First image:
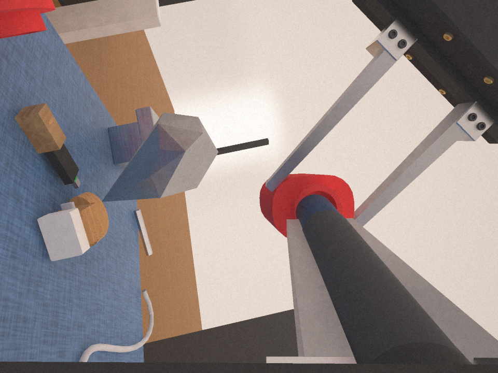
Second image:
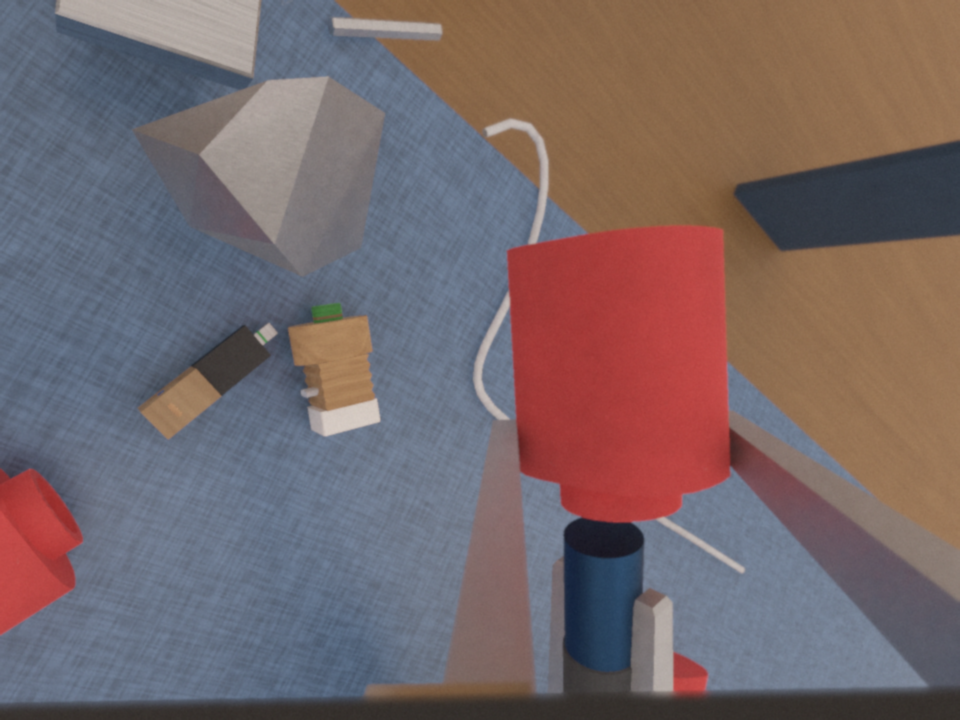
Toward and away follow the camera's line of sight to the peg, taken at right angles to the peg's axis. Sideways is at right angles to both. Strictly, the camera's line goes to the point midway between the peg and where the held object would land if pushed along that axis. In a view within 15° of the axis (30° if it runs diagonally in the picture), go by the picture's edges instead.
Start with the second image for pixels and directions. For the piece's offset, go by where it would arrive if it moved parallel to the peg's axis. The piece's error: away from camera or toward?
Toward the camera.
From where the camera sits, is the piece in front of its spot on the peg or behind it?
in front
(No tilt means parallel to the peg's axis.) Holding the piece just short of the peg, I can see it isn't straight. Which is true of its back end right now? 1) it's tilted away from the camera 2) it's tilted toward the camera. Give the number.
1
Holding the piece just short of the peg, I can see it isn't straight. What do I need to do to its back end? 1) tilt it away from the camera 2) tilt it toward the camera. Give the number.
2
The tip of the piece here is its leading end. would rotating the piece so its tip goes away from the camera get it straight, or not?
yes
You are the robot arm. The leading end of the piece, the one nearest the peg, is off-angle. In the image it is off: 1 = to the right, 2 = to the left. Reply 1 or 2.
1
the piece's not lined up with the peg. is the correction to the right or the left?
to the left
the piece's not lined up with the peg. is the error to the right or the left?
to the right
